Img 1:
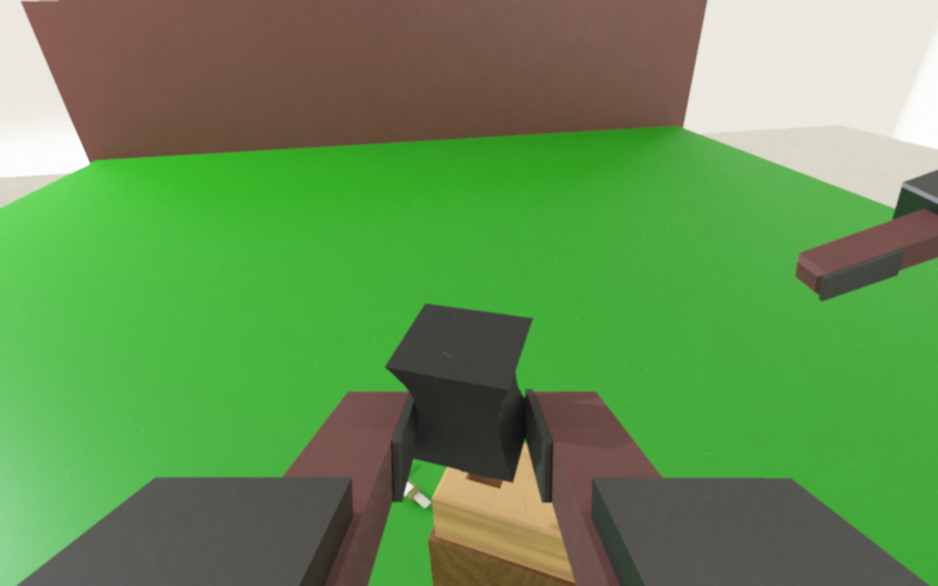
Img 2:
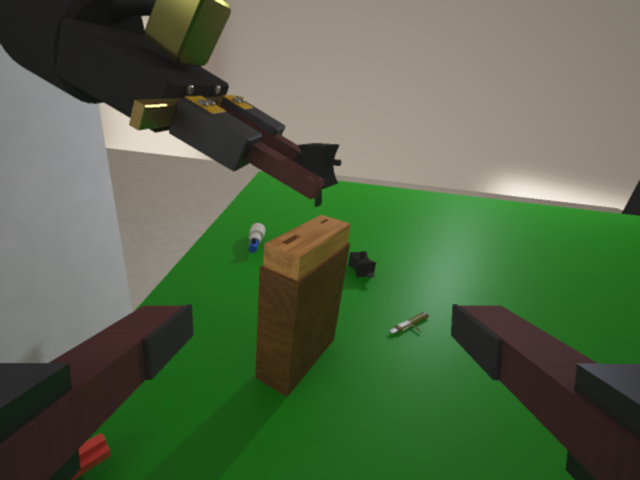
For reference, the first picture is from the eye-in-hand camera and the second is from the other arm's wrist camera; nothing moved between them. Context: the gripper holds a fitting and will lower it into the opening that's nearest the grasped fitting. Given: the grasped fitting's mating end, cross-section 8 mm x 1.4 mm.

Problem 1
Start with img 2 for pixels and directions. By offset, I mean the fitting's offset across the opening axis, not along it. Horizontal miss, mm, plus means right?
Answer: -5.5 mm
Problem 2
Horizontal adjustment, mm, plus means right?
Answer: 5.5 mm
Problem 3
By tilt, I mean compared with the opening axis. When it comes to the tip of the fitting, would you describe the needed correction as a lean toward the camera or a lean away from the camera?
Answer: Away
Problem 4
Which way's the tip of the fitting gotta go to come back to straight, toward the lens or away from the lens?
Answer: Away
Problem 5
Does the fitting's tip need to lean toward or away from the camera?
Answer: It needs to lean away from the camera.
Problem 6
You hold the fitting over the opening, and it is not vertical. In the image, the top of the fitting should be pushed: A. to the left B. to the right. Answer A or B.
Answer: B
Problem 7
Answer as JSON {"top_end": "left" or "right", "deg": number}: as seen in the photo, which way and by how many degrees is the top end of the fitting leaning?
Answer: {"top_end": "left", "deg": 5.1}
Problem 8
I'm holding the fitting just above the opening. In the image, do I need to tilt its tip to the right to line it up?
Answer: No
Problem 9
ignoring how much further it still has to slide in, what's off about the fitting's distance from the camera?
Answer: it's too far
